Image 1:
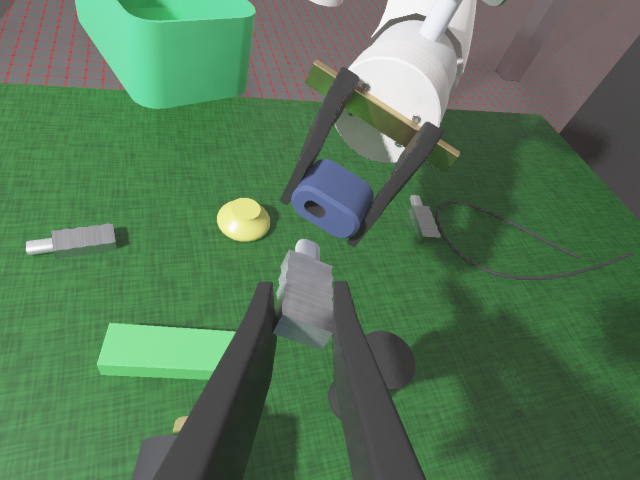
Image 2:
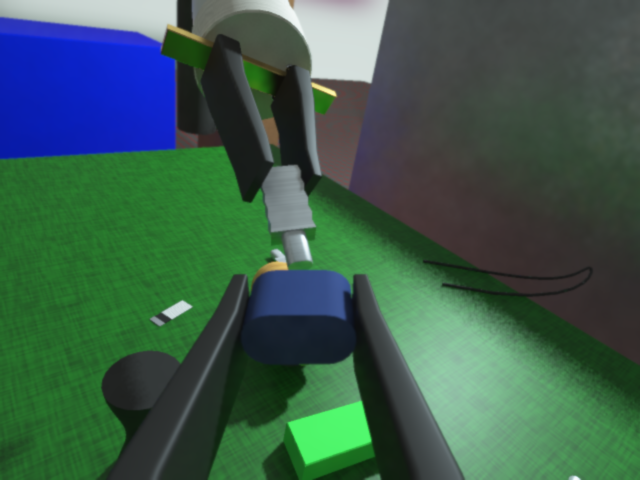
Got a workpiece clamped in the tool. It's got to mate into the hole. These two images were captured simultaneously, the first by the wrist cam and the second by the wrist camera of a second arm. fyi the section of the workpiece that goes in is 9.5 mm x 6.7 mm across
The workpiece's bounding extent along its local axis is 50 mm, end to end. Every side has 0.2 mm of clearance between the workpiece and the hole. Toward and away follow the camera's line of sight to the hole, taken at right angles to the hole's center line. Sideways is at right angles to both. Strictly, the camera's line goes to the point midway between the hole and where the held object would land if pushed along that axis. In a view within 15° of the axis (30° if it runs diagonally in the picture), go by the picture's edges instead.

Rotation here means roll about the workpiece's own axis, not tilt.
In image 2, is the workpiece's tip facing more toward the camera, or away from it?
toward
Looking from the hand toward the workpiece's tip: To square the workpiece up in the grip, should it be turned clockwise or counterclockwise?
counterclockwise
